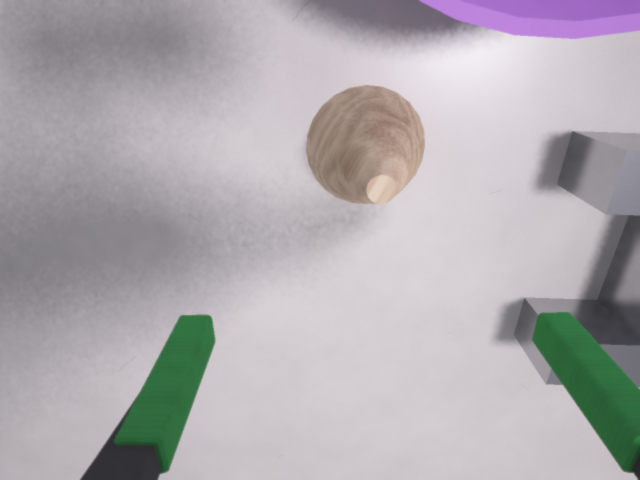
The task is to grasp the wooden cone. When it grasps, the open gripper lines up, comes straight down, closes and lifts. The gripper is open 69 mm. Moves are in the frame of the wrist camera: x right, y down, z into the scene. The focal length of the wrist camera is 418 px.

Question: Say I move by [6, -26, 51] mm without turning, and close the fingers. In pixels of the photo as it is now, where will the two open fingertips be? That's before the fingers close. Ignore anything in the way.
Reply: [270, 219] and [474, 217]

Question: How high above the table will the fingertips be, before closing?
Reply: 32 mm

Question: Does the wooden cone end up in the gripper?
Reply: No.

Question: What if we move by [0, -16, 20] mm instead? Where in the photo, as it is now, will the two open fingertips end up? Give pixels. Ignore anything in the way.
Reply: [233, 251] and [494, 249]

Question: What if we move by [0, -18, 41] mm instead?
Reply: [246, 243] and [466, 241]

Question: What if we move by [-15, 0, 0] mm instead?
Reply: [146, 328] and [464, 326]

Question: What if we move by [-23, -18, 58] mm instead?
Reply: [192, 244] and [385, 243]

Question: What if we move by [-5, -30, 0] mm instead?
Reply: [189, 189] and [508, 186]

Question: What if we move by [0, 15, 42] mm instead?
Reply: [247, 346] and [465, 345]

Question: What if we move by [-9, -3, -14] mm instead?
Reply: [145, 329] and [519, 327]
